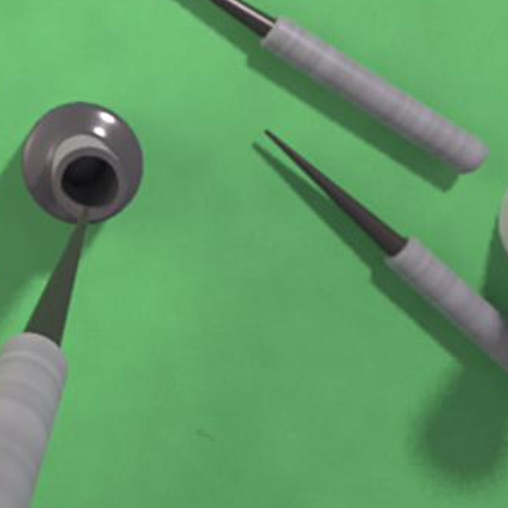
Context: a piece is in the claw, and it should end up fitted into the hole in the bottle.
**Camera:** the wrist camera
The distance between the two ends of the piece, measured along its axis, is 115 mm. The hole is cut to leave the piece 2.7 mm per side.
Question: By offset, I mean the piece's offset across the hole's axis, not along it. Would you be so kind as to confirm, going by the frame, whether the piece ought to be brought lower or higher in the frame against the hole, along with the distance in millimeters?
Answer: Higher, 4.0 mm

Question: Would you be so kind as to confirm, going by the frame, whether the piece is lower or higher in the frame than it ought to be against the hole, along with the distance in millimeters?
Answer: Lower, 4.0 mm

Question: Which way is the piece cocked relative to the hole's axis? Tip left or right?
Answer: right

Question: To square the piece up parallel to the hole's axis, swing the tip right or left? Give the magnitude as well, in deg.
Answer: left, 11°

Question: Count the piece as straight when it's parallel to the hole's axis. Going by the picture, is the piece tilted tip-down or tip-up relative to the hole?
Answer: tip-up

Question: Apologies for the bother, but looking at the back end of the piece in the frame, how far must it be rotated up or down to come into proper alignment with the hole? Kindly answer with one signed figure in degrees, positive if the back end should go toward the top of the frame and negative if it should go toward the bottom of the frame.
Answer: +20°

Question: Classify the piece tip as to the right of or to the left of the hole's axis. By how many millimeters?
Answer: left, 1.0 mm

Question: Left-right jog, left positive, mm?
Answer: -1.0 mm
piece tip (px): (87, 210)
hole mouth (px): (89, 184)
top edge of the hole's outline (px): (89, 155)
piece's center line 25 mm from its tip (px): (63, 277)
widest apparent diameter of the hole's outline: 59 px
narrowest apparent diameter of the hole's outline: 57 px
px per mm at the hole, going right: 4.8

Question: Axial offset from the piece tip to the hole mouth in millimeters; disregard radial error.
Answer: Can't tell exactly from nearly end-on: roughly 4 to 25 mm. A side view would settle it.
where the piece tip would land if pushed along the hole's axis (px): (85, 203)
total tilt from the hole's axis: 23°
